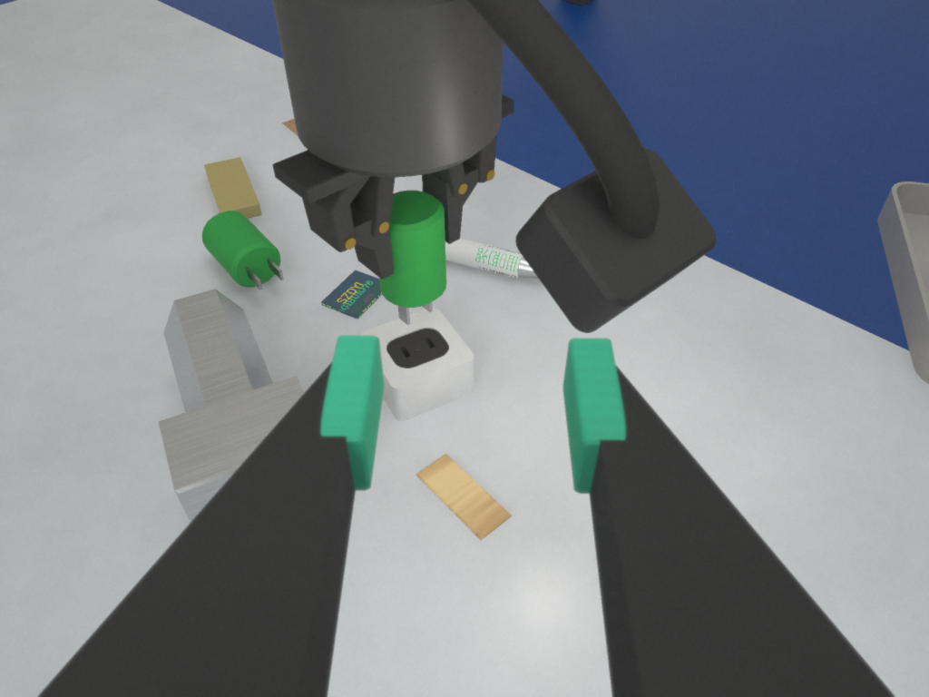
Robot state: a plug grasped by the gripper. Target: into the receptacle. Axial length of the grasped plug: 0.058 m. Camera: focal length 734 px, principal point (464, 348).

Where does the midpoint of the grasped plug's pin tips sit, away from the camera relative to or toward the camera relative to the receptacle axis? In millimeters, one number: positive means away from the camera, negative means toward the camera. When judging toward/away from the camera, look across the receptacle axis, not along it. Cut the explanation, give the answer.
+2.7
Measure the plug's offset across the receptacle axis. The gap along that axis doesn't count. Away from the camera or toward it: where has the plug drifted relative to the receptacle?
Away from it
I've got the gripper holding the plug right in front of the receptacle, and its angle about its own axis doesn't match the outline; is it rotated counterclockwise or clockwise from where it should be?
It's rotated 13° counterclockwise from where it should be.
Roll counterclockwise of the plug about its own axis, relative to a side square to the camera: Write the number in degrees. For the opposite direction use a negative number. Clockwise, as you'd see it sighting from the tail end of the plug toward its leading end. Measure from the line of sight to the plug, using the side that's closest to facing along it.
+36
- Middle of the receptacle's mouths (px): (417, 347)
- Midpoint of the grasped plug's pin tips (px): (415, 315)
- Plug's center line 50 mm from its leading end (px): (408, 222)
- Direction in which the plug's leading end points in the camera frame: [0.01, 0.71, 0.70]
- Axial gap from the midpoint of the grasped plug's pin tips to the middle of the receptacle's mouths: 17.5 mm
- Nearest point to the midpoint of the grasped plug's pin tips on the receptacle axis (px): (415, 319)
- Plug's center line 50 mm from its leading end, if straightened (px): (408, 222)
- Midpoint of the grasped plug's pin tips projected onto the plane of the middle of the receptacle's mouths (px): (418, 343)
